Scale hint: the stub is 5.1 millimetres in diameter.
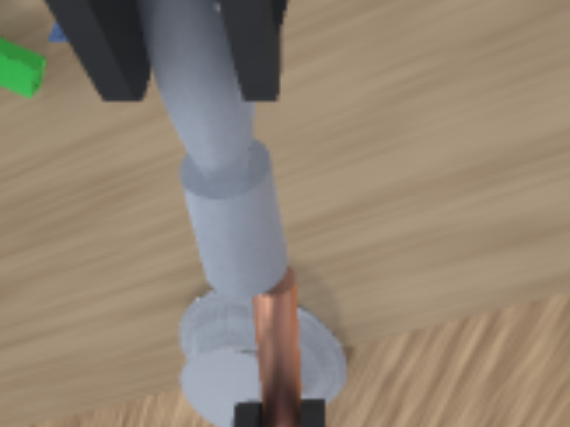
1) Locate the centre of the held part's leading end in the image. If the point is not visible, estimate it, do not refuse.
[247, 265]
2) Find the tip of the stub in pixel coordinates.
[273, 279]
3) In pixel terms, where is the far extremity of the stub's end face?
[271, 262]
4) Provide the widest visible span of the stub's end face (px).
45 px
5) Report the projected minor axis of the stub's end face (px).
33 px
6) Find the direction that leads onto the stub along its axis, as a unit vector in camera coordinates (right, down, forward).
[-0.01, 0.82, 0.58]
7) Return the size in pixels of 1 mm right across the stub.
9.0
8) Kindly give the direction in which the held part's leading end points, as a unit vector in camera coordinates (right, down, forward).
[0.05, 0.77, 0.64]
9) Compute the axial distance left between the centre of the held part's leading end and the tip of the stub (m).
0.001 m
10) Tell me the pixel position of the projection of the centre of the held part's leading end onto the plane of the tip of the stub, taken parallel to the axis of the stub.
[247, 269]
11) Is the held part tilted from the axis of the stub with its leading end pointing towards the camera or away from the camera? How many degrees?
Away, 4°
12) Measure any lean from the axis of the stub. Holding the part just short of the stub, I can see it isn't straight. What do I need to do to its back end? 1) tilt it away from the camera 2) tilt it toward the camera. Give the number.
1
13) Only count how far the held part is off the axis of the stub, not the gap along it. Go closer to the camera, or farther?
Closer.
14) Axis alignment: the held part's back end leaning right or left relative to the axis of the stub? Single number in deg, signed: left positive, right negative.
5
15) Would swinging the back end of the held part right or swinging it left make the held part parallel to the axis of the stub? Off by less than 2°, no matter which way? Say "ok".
Right
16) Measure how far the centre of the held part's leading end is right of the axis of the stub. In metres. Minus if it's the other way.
-0.003
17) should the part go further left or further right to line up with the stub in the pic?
further right
